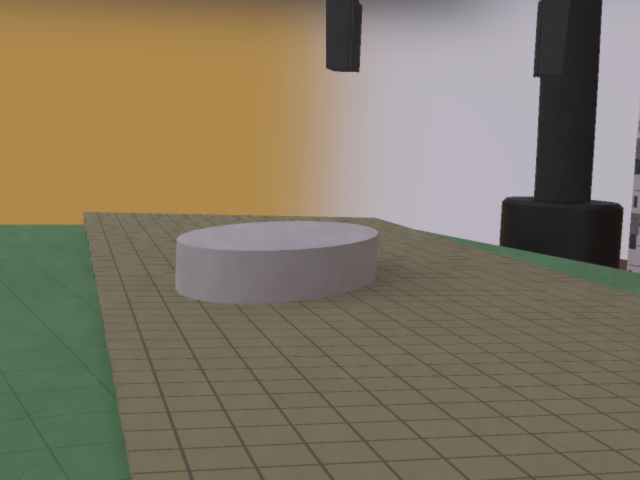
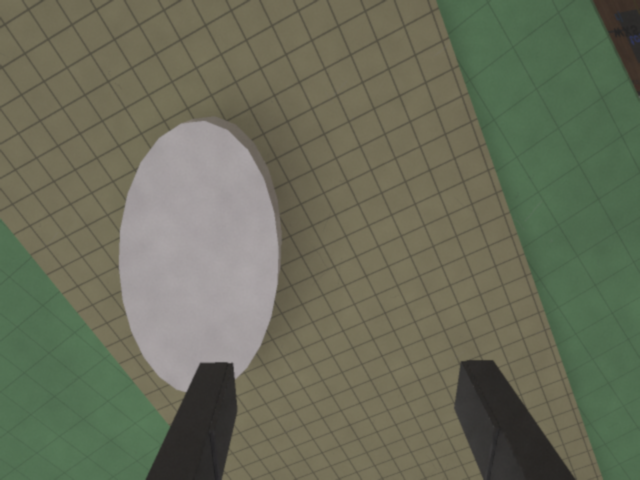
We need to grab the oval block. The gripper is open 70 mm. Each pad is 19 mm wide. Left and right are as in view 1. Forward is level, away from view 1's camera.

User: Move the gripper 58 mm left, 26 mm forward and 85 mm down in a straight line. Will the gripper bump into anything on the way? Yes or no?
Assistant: Yes
